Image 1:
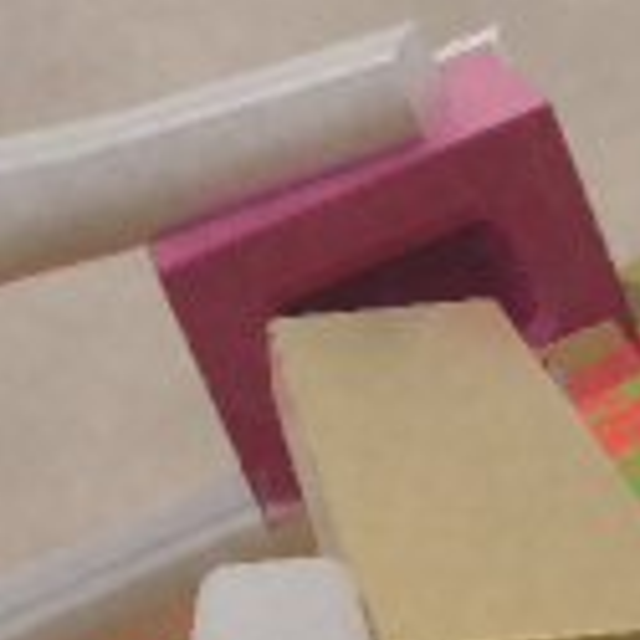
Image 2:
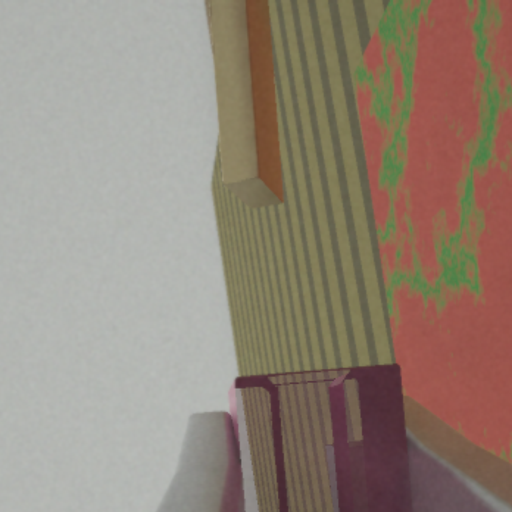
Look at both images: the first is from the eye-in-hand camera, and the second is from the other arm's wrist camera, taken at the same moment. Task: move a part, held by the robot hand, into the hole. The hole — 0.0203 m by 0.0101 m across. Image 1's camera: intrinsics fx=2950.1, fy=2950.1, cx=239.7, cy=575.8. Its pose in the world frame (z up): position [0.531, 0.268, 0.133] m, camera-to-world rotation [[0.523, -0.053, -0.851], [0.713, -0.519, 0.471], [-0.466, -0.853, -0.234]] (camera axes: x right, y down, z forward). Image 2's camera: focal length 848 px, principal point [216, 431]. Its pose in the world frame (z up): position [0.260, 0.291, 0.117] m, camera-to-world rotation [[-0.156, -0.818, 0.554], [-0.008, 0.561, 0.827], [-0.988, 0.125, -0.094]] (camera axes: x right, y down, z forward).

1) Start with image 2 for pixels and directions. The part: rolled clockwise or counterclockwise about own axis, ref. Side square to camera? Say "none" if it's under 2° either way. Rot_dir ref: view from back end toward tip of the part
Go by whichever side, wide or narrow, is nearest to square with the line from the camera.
Clockwise
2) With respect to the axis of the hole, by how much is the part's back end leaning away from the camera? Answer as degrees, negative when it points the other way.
0
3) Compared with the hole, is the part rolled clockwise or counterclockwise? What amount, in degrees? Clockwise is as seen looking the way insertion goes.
18° clockwise
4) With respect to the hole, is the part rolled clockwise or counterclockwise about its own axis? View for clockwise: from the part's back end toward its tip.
Clockwise
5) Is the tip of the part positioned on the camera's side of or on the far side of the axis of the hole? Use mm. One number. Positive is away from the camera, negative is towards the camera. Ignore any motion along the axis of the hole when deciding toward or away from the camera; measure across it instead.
-4
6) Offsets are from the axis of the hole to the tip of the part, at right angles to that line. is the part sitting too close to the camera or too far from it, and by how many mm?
too close to the camera, 4 mm
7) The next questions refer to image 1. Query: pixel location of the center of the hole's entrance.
[408, 322]
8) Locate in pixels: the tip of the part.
[385, 349]
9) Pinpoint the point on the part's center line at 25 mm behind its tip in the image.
[428, 437]
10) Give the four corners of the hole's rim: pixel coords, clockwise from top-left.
[266, 315], [502, 213], [549, 328], [314, 428]
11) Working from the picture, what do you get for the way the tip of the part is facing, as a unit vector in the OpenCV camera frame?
[-0.06, -0.29, 0.96]
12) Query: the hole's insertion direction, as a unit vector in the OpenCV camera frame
[-0.06, -0.28, 0.96]
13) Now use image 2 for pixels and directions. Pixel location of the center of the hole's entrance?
[303, 377]
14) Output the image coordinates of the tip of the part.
[254, 194]
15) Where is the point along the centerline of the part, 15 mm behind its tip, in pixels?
[247, 99]
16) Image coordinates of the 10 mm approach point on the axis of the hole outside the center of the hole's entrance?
[298, 315]
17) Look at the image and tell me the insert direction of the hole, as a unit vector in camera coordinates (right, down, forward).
[0.08, 1.00, 0.00]
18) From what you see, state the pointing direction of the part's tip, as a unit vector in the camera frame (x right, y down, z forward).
[0.08, 1.00, 0.00]
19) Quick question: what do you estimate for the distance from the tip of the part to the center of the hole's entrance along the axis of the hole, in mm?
29
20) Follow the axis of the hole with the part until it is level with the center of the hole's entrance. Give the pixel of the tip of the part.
[270, 379]
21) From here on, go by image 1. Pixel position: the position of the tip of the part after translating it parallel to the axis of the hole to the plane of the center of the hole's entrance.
[346, 273]
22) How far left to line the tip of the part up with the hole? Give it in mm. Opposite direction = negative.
-5
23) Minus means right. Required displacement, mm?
-5 mm
